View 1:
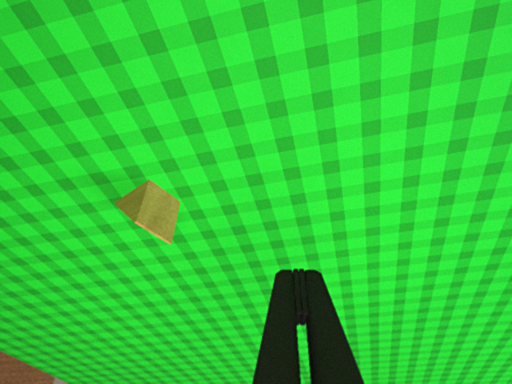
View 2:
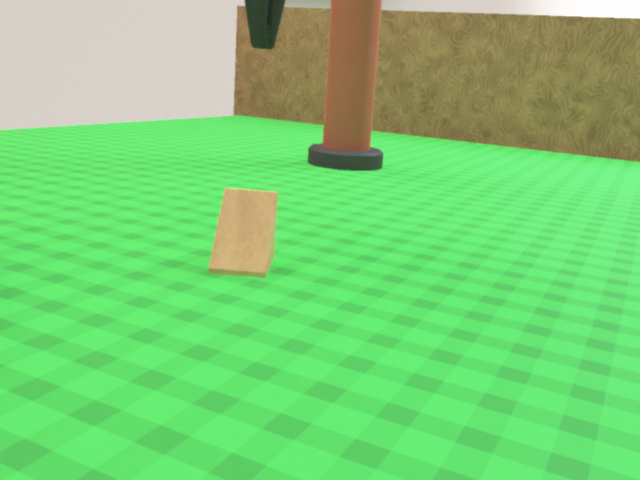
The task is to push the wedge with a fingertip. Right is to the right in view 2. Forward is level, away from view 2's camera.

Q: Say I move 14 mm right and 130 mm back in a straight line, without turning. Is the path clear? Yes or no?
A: Yes
